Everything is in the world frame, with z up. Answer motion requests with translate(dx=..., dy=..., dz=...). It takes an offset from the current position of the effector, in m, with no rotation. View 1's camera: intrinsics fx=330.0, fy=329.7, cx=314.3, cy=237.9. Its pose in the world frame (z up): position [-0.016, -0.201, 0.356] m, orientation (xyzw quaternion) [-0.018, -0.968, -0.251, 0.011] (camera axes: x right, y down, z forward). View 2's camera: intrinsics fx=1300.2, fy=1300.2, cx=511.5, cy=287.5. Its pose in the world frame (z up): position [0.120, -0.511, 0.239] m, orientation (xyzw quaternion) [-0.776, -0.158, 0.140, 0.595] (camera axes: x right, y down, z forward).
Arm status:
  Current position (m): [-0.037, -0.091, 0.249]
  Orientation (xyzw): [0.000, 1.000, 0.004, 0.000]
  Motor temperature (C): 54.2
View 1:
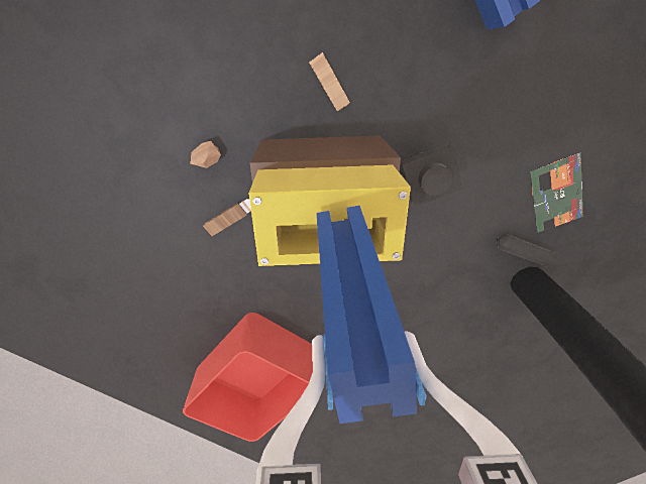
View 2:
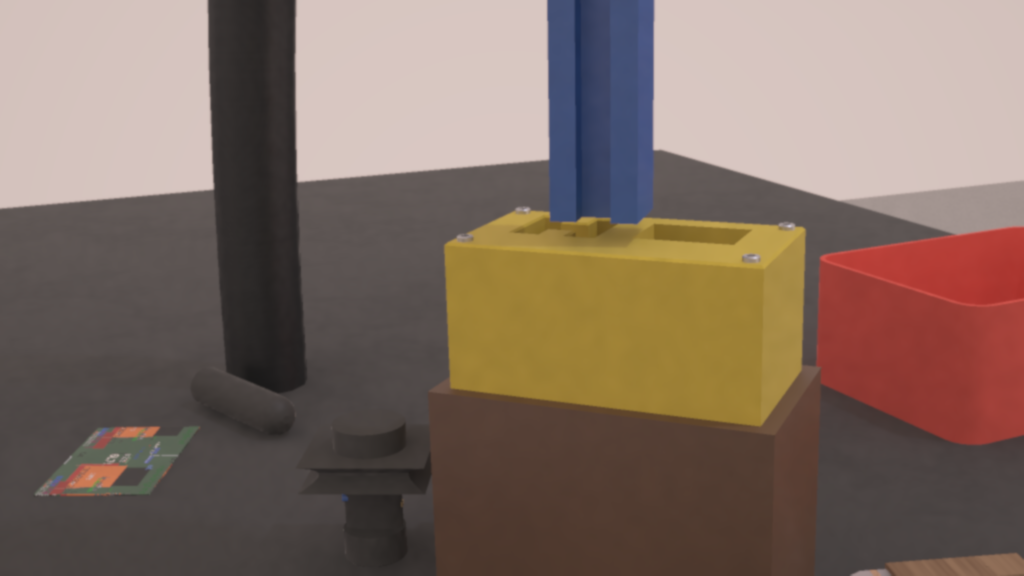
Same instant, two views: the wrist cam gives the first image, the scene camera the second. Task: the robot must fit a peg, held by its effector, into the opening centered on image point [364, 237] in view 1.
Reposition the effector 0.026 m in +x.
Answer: translate(dx=0.026, dy=0.000, dz=0.000)
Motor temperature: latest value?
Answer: 54.2 C
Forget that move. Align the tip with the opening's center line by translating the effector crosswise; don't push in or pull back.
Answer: translate(dx=-0.018, dy=0.013, dz=0.000)
